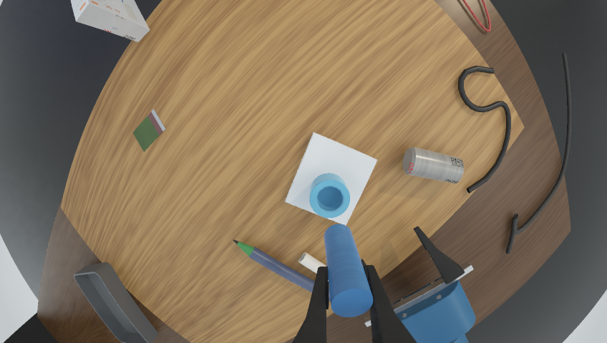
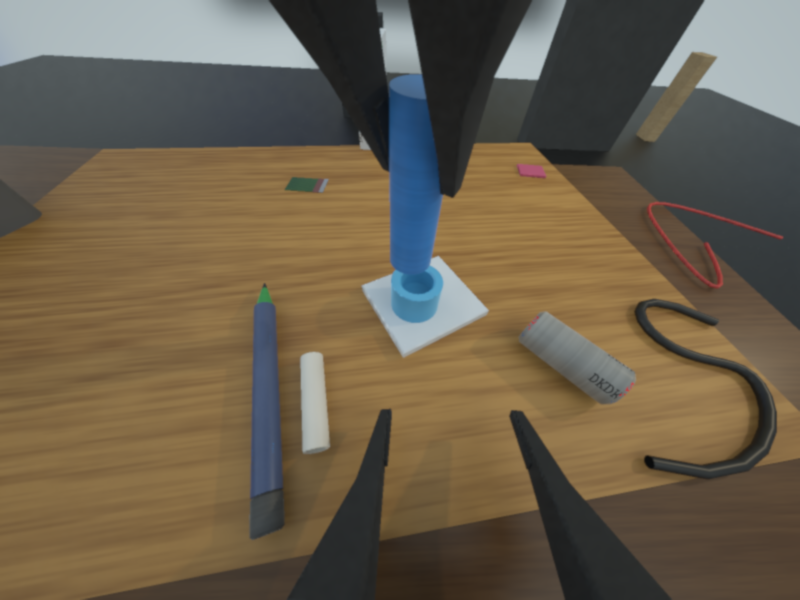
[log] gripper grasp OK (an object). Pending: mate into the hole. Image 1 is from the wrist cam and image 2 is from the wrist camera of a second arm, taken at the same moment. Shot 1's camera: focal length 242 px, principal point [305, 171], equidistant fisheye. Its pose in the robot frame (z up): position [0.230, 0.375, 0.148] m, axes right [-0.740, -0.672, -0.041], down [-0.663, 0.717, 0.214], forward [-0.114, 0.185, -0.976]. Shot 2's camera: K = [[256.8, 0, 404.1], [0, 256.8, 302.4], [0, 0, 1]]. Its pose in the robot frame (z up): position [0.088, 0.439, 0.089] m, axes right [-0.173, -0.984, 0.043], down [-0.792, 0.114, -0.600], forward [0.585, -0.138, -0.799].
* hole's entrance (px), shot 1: [330, 199]
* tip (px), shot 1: [338, 236]
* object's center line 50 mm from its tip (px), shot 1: [348, 287]
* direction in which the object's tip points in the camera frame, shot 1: [0.02, -0.24, 0.97]
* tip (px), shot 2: [410, 259]
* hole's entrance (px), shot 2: [417, 279]
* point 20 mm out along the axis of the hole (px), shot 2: [420, 253]
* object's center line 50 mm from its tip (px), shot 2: [421, 134]
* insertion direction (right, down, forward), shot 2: [-0.04, 0.60, 0.80]
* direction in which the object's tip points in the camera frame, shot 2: [-0.04, 0.57, 0.82]
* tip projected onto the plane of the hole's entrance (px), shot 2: [407, 299]
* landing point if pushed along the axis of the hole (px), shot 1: [334, 218]
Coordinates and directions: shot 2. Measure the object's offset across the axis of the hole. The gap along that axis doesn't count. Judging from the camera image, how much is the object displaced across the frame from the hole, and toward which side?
4.5 mm toward the left
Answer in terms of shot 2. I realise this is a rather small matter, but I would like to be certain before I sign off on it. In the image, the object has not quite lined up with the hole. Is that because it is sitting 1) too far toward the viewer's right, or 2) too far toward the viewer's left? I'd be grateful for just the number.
2
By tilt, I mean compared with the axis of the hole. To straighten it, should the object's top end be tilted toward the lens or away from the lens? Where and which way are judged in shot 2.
Away from the lens, 2 degrees.
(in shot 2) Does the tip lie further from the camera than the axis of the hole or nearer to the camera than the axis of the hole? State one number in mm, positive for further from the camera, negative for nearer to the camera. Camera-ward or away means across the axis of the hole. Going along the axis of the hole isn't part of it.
-14.9
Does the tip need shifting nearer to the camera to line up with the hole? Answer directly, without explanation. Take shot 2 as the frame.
no
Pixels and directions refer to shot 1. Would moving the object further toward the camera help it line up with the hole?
Yes
